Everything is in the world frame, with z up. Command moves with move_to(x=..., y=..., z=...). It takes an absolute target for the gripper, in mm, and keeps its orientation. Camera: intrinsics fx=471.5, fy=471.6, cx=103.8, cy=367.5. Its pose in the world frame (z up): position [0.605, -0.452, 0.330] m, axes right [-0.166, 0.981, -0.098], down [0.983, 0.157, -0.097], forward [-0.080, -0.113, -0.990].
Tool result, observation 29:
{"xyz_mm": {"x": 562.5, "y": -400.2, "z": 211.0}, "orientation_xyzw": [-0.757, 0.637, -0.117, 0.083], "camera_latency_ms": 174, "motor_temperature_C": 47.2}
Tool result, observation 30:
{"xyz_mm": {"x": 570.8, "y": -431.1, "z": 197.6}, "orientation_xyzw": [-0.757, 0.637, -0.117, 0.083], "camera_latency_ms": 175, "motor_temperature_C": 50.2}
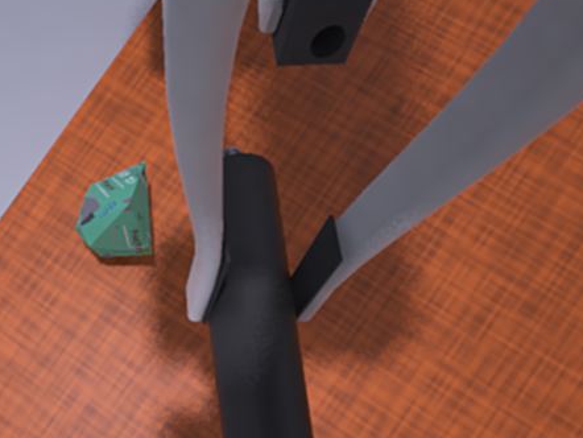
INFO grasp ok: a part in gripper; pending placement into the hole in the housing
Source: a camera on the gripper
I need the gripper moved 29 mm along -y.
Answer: move_to(x=570.8, y=-460.1, z=197.6)
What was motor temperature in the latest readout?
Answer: 50.2 C
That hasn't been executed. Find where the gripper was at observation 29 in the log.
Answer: {"x": 562.5, "y": -400.2, "z": 211.0}
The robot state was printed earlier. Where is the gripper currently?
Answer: {"x": 570.8, "y": -431.1, "z": 197.6}
